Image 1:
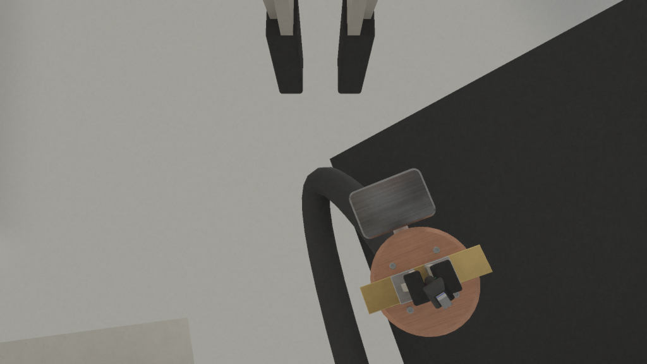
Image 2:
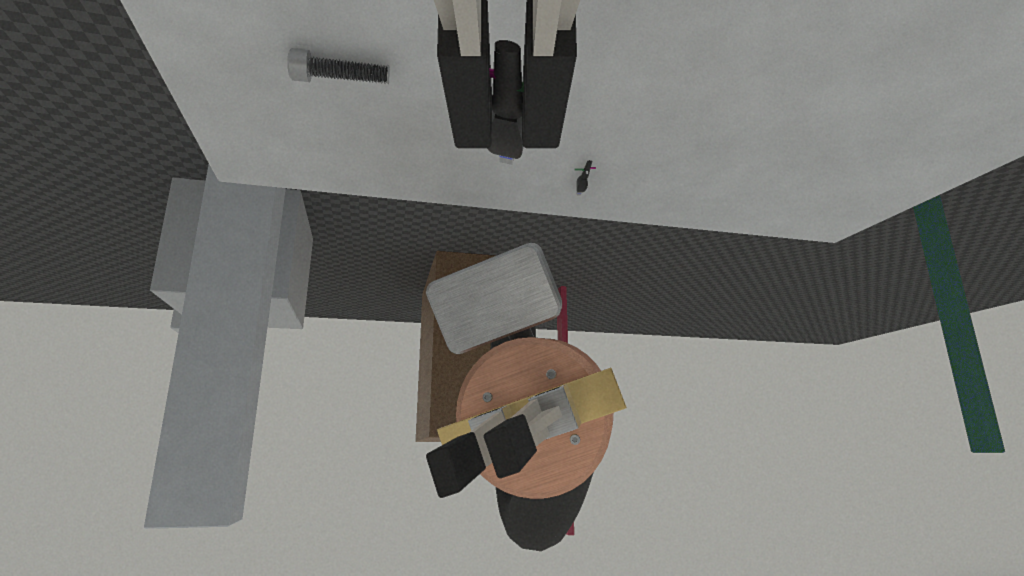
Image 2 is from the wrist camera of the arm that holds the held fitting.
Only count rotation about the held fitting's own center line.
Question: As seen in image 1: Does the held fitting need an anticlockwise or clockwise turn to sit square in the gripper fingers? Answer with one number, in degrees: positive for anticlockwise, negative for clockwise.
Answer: -12.4
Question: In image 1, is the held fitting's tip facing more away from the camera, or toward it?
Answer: Toward
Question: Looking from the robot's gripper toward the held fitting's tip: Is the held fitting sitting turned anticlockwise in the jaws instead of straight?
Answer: No
